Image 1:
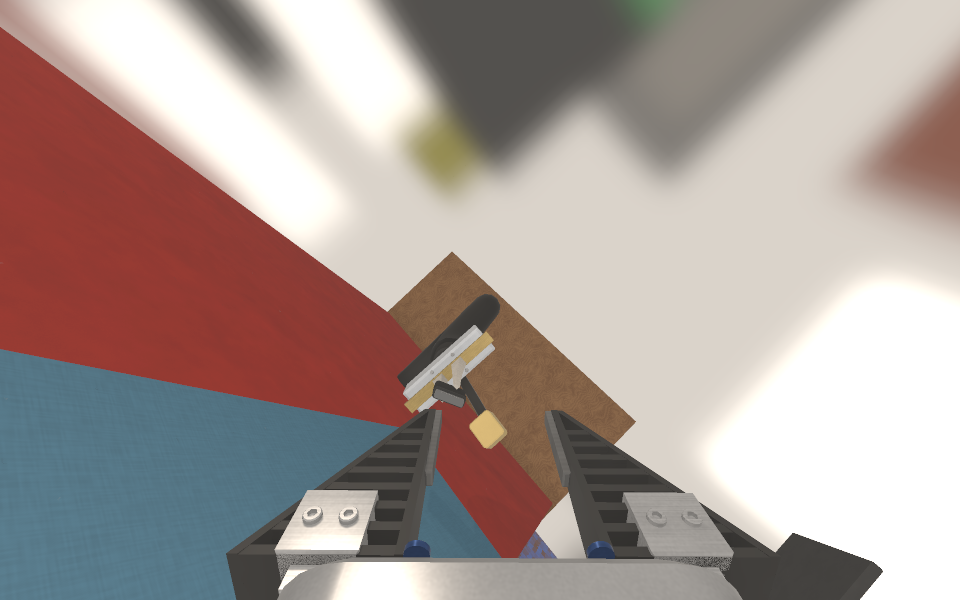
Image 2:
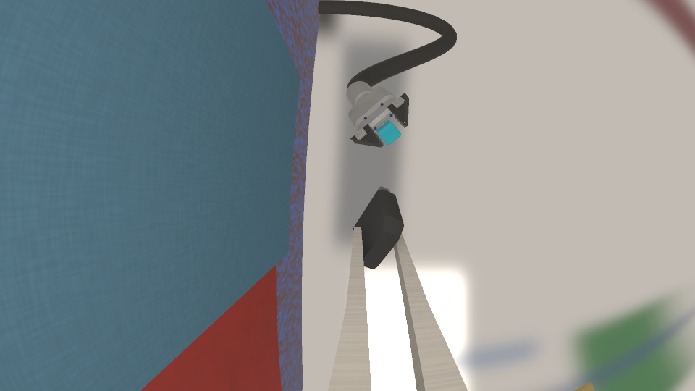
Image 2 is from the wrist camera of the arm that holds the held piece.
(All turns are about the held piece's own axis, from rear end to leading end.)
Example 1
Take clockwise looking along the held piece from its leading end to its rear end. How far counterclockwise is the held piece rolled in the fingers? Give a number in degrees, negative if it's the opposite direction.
27
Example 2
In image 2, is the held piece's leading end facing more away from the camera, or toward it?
Away
